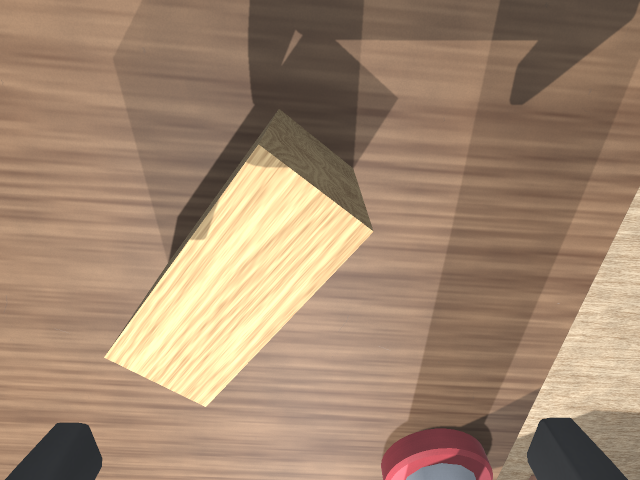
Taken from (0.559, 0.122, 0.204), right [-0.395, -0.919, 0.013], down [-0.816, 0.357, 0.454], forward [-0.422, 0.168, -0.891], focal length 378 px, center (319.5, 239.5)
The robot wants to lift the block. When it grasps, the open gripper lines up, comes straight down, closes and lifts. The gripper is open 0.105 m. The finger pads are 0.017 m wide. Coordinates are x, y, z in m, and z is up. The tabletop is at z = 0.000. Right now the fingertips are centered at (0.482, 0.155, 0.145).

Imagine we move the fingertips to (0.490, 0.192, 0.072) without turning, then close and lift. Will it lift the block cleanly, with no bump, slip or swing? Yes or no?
Yes
